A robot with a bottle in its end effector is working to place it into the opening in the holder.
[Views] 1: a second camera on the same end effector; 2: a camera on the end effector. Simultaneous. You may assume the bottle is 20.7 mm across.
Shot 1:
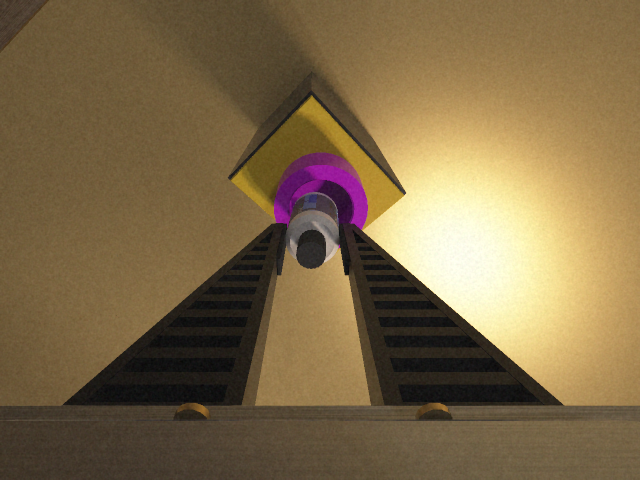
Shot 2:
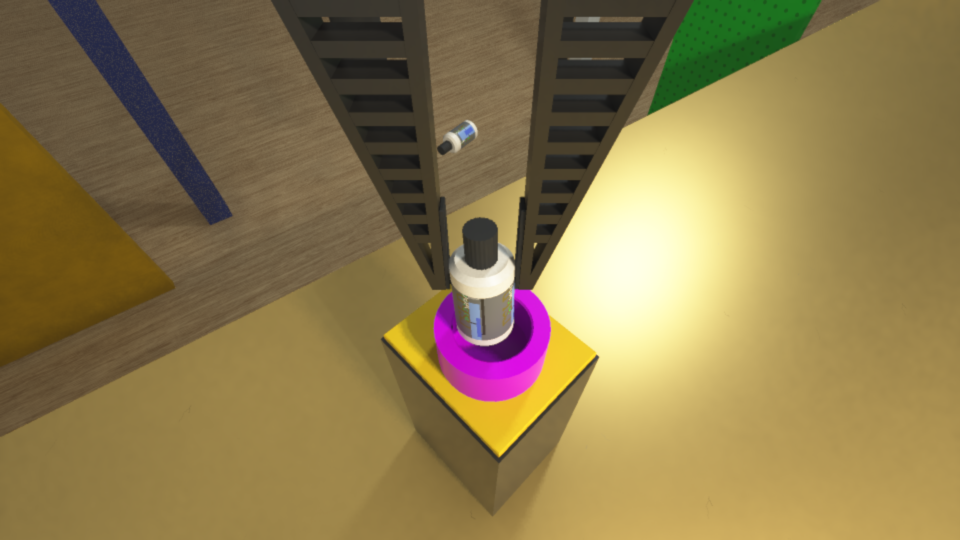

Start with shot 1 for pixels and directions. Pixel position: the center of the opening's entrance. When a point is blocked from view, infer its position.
(320, 210)
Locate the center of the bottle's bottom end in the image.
(315, 212)
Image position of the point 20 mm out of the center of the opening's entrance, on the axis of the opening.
(321, 229)
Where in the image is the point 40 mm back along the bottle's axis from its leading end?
(311, 247)
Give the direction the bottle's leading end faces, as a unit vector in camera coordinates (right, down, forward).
[0.04, -0.38, 0.93]
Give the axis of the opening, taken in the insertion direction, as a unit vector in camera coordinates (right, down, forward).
[0.00, -0.46, 0.89]
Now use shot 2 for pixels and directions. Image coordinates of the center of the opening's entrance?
(492, 324)
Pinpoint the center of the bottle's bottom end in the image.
(485, 324)
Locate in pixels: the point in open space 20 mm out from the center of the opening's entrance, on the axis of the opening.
(493, 294)
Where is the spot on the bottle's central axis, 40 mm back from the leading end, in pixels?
(480, 247)
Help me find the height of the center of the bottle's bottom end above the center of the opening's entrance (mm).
1.0 mm
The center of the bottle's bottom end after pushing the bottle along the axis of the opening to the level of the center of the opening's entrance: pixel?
(485, 326)
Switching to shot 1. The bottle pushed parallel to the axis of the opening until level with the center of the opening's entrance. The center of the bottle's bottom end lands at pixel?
(315, 211)
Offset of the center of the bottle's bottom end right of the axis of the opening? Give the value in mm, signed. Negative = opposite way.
-2.7
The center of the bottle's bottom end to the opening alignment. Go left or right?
right
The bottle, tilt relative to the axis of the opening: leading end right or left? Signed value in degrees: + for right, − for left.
2
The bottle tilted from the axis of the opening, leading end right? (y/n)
yes
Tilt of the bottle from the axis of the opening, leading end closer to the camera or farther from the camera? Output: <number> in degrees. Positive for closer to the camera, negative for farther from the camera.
-5
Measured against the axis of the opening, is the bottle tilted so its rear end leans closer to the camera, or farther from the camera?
closer
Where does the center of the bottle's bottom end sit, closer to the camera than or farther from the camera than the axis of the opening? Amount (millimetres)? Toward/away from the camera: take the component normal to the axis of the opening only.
farther, 0.5 mm
